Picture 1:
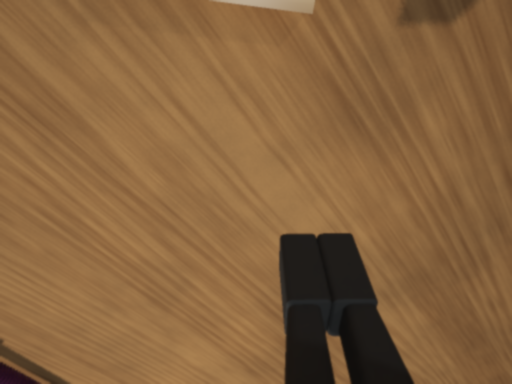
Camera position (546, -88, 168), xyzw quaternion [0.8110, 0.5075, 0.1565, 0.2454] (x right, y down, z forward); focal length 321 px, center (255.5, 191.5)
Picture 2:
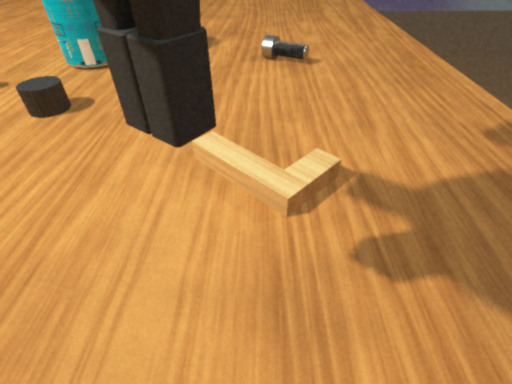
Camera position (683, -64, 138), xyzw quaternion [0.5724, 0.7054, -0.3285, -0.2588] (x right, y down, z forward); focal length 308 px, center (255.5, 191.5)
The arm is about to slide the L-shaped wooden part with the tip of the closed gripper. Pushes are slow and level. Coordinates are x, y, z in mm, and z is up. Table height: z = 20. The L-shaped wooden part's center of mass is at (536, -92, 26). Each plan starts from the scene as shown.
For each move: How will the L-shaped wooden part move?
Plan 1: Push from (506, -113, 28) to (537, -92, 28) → It slides, and turns counterclockwise by about 5° (seen from above).
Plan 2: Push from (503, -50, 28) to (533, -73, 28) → It slides, and turns clockwise by about 20° (seen from above).
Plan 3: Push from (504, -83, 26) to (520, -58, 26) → It slides, and turns clockwise by about 20° (seen from above).
